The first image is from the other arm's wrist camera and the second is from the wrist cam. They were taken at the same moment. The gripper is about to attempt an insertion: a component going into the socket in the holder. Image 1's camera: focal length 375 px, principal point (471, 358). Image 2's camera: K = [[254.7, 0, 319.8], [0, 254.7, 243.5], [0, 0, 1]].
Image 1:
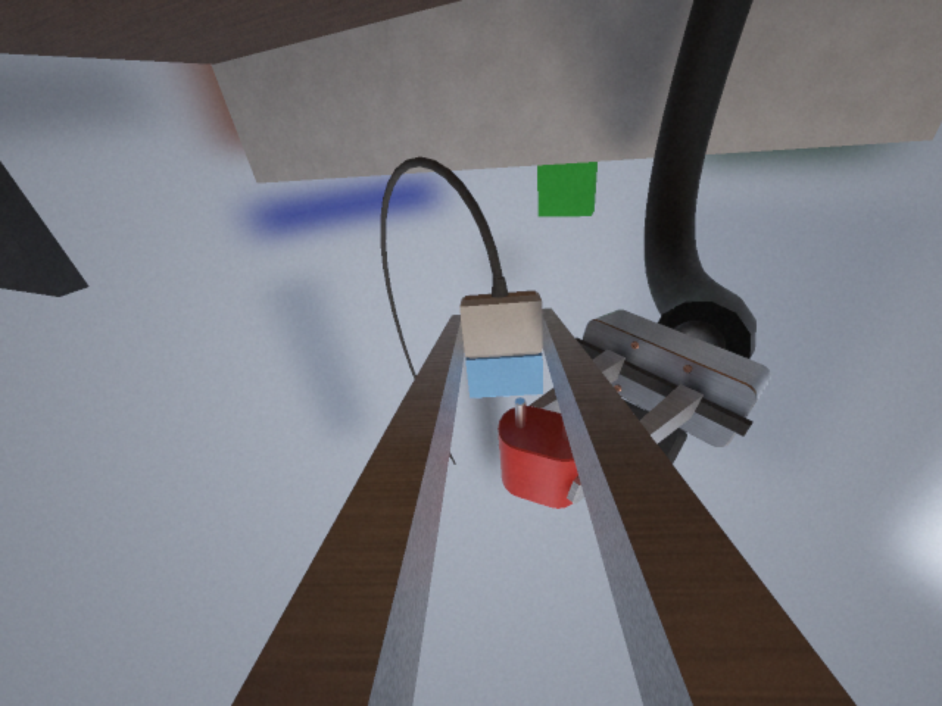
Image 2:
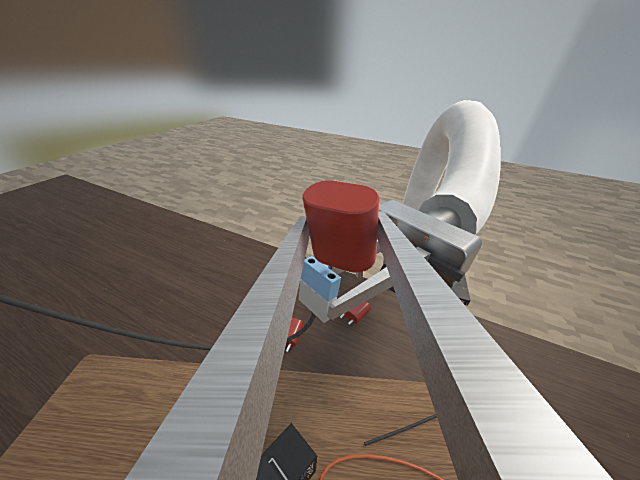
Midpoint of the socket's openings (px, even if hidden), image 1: (505, 390)
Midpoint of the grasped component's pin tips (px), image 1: (544, 406)
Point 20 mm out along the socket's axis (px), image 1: (508, 431)
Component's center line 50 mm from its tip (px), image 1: (540, 473)
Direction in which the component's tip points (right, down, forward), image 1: [-0.09, -0.72, -0.69]
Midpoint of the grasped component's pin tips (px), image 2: (345, 271)
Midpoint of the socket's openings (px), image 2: (321, 268)
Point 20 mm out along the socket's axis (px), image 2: (324, 242)
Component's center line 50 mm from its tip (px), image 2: (340, 206)
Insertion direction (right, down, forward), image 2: [-0.11, 0.83, 0.54]
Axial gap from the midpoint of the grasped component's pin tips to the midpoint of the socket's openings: 3.7 mm
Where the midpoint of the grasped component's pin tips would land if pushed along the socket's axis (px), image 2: (344, 275)
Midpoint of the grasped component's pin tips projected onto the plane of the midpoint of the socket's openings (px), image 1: (544, 398)
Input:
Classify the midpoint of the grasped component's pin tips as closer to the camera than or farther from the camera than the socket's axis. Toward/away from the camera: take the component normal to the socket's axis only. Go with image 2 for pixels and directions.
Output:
Closer
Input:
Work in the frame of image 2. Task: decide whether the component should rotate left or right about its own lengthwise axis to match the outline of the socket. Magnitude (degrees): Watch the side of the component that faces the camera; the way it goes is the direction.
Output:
Left, 20.1°
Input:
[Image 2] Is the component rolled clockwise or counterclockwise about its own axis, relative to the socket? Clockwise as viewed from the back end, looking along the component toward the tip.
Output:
Counterclockwise
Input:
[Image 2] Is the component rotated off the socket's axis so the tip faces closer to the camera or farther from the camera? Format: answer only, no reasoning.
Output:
Farther
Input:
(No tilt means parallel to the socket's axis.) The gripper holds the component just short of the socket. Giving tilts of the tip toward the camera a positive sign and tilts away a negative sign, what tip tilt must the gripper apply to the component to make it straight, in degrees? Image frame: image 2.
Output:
+13.4°
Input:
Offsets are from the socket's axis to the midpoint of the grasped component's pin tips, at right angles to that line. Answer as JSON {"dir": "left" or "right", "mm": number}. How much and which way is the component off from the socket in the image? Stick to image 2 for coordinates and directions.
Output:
{"dir": "right", "mm": 15.4}
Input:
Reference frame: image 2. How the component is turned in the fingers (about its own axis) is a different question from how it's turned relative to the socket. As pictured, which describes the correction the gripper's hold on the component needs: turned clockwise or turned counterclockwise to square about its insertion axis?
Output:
It needs to be turned counterclockwise.
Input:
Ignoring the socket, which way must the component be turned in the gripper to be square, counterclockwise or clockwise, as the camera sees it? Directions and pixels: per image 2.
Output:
It must be turned counterclockwise in the gripper.
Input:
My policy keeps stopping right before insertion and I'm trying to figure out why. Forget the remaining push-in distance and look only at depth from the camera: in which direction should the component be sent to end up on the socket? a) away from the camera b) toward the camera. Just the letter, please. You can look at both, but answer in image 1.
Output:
a
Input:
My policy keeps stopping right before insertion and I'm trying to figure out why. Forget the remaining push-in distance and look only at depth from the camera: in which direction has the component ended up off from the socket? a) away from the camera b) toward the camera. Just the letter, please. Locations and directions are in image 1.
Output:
b
